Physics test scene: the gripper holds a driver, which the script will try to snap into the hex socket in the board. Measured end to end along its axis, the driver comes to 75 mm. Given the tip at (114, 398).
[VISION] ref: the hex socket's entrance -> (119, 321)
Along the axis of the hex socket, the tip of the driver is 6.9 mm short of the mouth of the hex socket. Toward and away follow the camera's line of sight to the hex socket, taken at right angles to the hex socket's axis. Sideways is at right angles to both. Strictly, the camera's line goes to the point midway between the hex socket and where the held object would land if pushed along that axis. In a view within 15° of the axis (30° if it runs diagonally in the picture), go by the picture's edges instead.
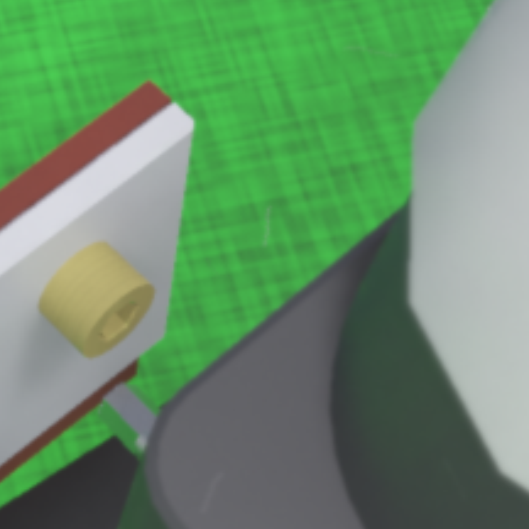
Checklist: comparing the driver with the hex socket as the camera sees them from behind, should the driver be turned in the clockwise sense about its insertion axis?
Yes
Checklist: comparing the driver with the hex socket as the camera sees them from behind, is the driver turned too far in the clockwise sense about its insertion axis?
No
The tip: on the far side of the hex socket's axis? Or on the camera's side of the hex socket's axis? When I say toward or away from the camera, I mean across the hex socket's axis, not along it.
Far side
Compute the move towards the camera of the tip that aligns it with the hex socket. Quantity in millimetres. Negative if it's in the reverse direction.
6.4
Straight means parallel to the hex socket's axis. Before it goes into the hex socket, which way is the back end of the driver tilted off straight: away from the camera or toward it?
The back end is tilted 6.0° toward the camera.
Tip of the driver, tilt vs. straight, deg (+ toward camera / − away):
-6.0°
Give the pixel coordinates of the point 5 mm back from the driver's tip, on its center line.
(133, 417)
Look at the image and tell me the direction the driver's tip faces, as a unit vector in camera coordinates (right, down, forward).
[-0.60, -0.60, 0.53]
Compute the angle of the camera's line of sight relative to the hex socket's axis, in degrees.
70.8 degrees
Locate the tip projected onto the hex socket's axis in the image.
(146, 348)
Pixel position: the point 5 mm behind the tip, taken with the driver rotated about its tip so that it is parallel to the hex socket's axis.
(134, 417)
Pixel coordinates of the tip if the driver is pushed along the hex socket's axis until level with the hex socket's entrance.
(87, 371)
